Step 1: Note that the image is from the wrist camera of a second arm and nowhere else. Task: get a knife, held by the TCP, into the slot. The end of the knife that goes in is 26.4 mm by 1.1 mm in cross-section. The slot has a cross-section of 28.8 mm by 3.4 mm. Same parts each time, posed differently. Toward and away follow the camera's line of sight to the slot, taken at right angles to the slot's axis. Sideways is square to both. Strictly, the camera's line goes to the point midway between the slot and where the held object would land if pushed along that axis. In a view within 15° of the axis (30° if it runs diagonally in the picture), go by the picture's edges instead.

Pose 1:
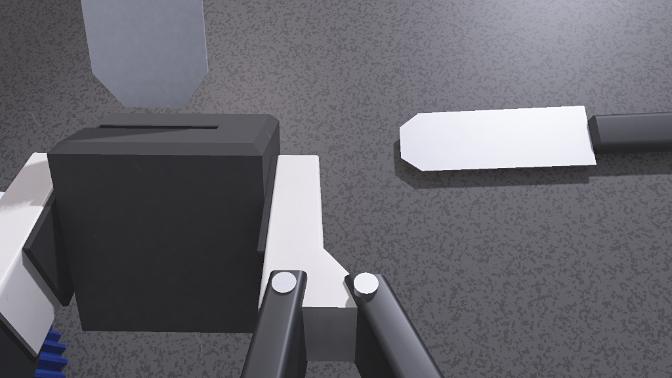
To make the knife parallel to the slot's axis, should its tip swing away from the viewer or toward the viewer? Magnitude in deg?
0°
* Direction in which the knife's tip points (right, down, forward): [0.00, 0.93, 0.36]

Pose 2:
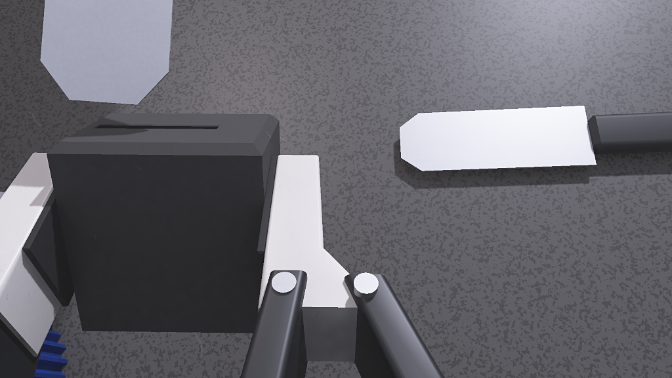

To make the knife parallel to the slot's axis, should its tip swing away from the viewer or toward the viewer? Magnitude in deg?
Away, 24°
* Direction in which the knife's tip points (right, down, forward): [-0.03, 1.00, -0.08]

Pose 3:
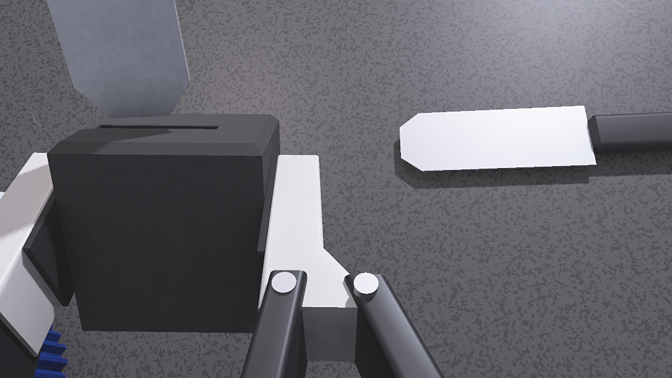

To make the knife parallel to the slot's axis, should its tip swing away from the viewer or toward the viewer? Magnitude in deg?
Toward, 7°
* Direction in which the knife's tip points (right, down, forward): [0.05, 0.86, 0.50]

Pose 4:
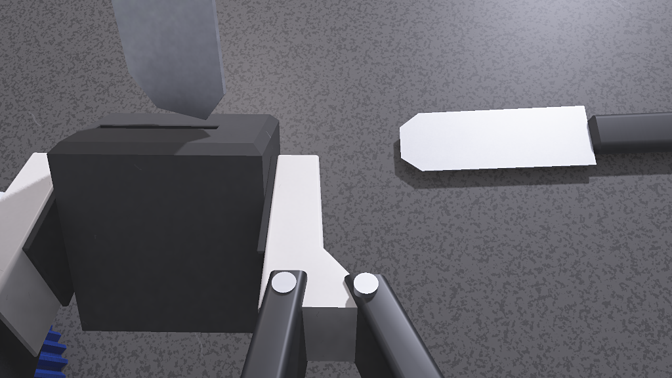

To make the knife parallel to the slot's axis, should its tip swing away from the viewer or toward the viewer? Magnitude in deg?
Toward, 15°
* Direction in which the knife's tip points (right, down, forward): [-0.01, 0.80, 0.60]

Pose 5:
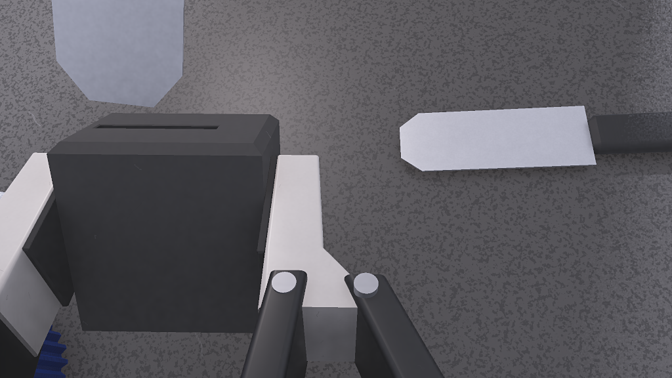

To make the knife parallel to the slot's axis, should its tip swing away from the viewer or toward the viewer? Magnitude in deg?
Toward, 6°
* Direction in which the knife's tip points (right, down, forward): [-0.14, 0.90, 0.41]

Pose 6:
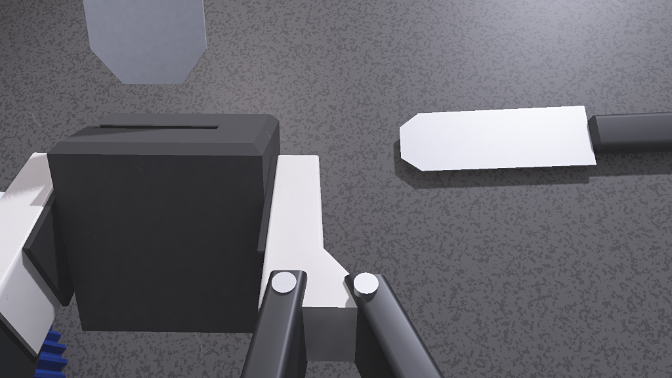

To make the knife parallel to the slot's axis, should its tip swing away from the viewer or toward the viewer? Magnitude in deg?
Away, 1°
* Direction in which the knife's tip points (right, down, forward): [0.00, 0.94, 0.35]
